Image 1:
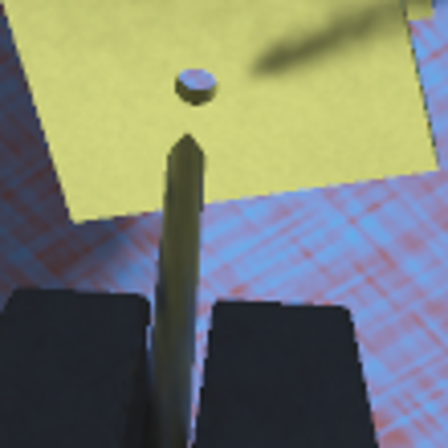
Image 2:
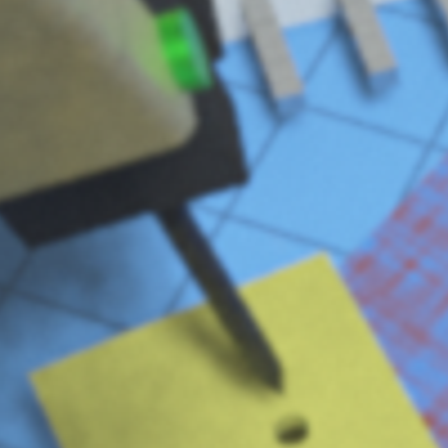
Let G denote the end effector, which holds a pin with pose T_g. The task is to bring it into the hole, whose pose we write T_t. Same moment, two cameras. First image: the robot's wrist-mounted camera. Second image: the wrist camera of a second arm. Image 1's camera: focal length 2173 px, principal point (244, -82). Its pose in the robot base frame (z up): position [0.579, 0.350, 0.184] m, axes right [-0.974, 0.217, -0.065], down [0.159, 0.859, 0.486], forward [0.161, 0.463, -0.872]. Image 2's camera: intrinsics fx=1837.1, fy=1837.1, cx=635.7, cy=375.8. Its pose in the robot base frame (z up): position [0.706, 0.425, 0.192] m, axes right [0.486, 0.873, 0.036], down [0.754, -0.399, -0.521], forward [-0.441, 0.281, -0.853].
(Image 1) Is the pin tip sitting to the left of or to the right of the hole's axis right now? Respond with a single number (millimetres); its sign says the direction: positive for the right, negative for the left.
-0.1
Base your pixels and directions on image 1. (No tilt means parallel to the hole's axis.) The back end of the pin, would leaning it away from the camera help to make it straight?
Yes
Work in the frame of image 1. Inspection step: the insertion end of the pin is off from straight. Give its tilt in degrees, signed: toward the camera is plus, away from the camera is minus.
-10.5°
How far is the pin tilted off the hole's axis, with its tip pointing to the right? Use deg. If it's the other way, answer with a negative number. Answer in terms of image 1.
-1.9
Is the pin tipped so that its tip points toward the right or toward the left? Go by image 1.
Its tip points toward the left.
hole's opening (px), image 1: (196, 87)
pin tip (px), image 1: (188, 134)
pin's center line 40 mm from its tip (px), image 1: (168, 402)
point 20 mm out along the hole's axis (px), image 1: (173, 235)
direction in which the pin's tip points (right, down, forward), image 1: [0.01, -0.32, 0.95]
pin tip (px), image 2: (282, 394)
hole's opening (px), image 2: (291, 429)
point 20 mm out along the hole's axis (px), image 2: (263, 318)
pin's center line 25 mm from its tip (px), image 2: (189, 241)
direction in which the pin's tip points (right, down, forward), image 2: [0.15, 0.52, 0.84]
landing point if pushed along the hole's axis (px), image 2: (291, 430)
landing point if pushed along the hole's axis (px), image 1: (195, 87)
